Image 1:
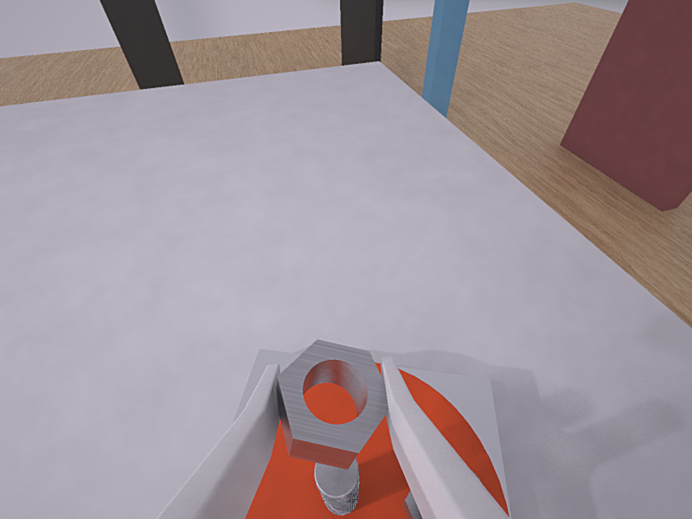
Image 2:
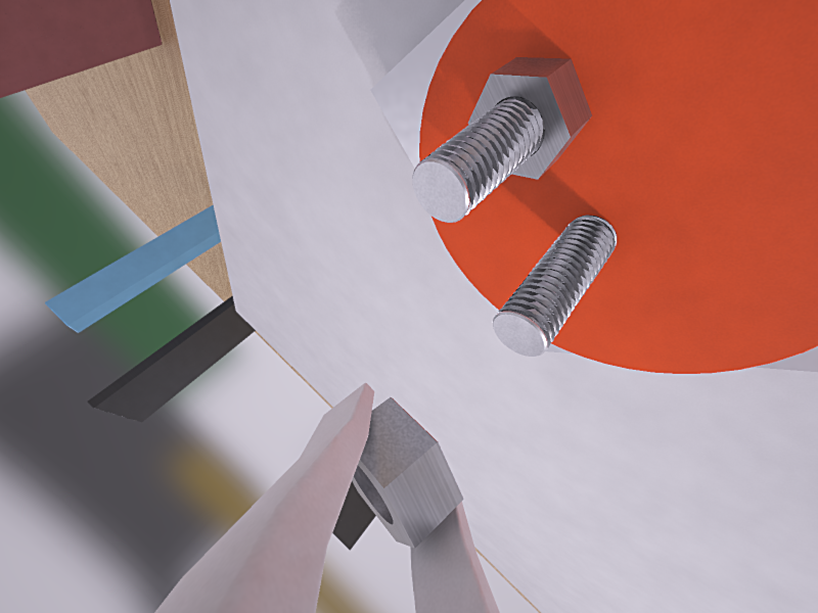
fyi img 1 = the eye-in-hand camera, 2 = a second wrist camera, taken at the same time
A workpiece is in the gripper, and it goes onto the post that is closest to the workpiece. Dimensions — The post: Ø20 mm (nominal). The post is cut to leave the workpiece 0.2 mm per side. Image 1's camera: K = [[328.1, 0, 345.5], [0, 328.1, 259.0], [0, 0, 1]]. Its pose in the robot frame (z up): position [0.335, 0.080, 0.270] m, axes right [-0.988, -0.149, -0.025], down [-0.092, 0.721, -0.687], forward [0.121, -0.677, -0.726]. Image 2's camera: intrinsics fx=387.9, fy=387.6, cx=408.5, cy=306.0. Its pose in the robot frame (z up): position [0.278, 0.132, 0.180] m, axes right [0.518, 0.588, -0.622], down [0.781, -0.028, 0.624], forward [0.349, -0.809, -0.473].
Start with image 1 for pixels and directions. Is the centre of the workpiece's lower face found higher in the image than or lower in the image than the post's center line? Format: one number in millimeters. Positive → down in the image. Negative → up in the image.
-9
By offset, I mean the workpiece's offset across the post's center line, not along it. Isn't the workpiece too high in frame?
Yes
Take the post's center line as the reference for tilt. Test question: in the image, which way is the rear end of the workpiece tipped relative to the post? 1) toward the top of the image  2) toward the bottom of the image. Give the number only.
1
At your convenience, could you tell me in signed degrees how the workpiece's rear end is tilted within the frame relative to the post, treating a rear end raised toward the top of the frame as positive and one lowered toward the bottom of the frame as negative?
+3°
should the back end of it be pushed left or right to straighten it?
left
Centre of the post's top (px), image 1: (336, 470)
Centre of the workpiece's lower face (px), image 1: (327, 411)
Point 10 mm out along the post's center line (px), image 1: (335, 465)
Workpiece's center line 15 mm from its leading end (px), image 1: (334, 392)
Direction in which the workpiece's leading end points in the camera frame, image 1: [-0.18, 0.71, 0.68]
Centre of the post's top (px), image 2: (517, 335)
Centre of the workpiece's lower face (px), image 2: (416, 449)
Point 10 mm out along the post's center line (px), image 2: (502, 357)
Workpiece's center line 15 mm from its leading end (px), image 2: (374, 485)
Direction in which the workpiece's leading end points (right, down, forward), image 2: [0.75, -0.46, 0.47]
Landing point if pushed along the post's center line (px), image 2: (500, 339)
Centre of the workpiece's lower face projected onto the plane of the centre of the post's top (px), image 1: (334, 448)
